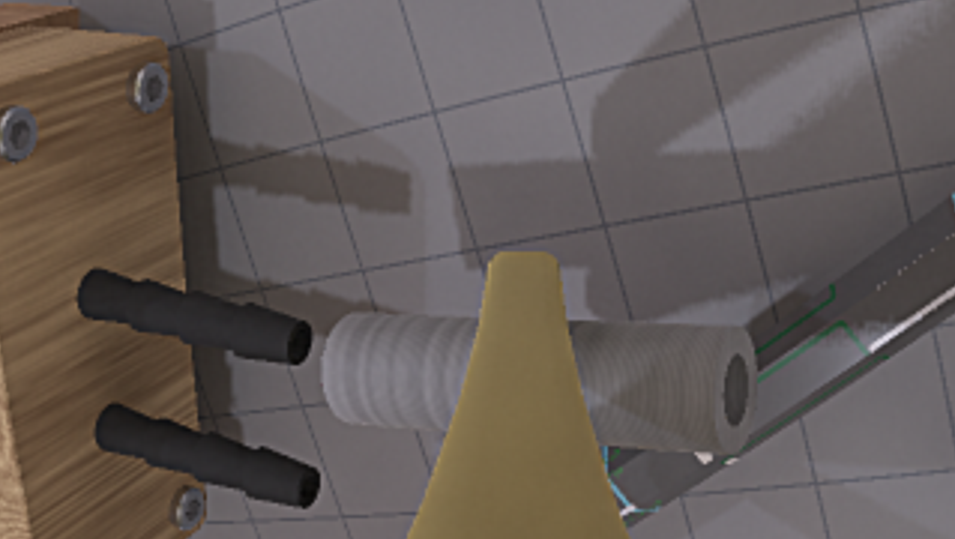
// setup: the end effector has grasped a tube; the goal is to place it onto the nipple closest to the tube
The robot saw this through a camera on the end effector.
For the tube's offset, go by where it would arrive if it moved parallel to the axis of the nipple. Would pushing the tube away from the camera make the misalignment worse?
Yes
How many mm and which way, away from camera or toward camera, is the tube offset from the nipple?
2 mm away from the camera.
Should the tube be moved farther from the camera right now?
No
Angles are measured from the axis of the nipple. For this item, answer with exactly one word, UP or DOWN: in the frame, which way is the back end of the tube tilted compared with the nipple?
UP
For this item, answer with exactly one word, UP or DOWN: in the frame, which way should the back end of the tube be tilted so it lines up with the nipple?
DOWN
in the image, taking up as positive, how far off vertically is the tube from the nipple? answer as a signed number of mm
-1 mm
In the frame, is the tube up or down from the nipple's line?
It's down from the line in the frame.
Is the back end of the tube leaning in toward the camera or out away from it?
toward
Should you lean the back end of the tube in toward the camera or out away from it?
away
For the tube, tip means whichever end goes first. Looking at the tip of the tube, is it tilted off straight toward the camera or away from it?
Away
